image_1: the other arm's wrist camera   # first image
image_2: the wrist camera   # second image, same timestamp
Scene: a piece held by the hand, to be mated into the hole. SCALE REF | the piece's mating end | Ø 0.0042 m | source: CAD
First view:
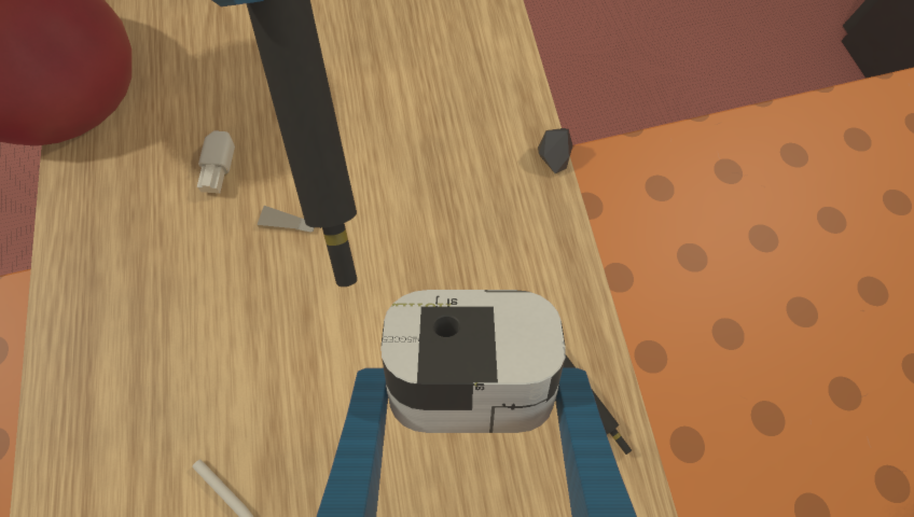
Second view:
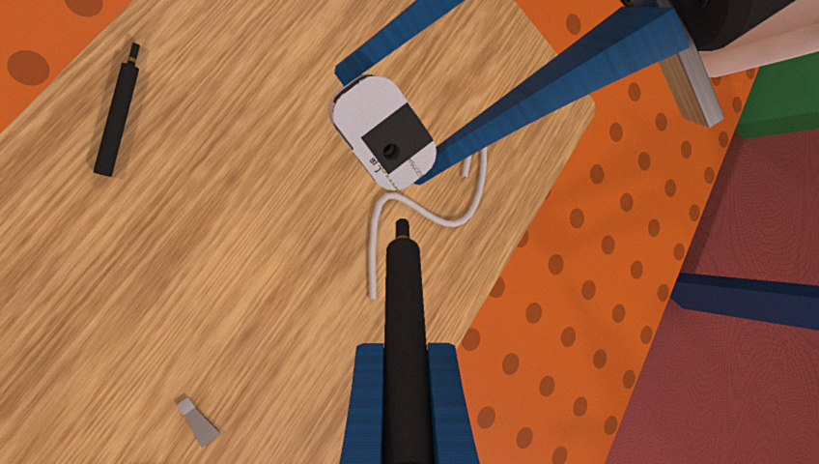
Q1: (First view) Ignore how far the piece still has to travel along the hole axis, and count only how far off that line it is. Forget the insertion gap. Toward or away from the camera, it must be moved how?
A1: Toward the camera
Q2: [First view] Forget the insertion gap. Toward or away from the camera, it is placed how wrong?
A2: Too far away from the camera
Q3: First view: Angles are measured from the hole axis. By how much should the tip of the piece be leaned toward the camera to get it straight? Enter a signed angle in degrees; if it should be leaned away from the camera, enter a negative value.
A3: -19.5°
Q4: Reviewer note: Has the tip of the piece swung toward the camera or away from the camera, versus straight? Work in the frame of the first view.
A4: The tip has swung 19.5° toward the camera.
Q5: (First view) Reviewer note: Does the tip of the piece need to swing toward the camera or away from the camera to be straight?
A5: The tip needs to swing 19.5° away from the camera.
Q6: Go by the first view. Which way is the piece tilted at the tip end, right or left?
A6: Right
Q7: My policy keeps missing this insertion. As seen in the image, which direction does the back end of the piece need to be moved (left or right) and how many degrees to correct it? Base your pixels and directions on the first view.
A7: Right, 4.0 degrees
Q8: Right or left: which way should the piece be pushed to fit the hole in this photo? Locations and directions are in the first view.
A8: It should be pushed to the right.
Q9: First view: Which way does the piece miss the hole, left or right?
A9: left
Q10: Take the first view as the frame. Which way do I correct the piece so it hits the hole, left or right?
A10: right
